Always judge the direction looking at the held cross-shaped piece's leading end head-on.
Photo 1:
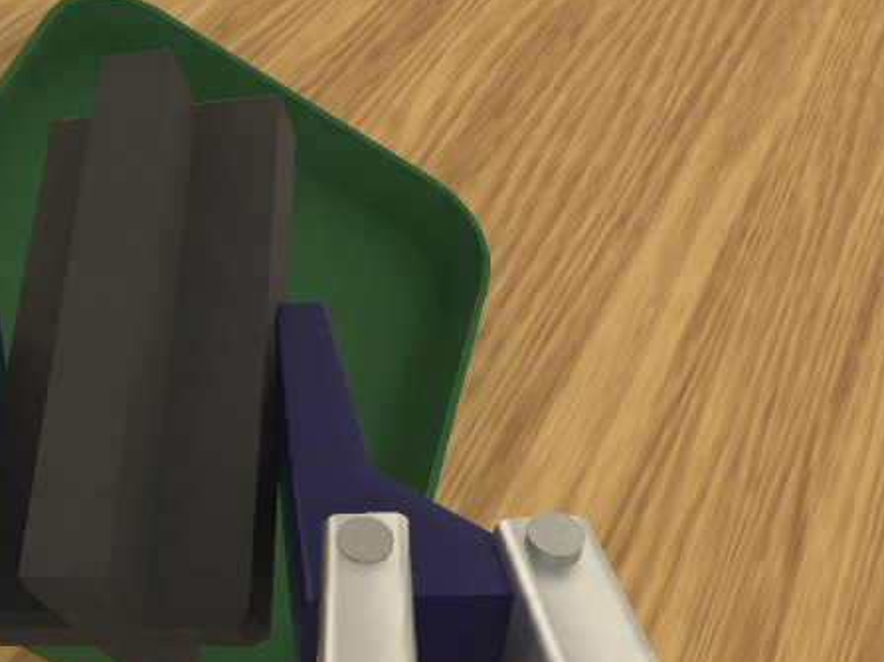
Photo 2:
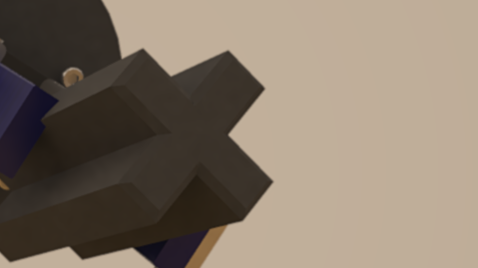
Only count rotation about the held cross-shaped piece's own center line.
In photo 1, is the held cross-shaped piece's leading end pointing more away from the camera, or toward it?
away

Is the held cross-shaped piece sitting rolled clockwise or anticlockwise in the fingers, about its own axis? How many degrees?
16° clockwise

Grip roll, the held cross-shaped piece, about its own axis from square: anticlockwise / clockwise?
clockwise
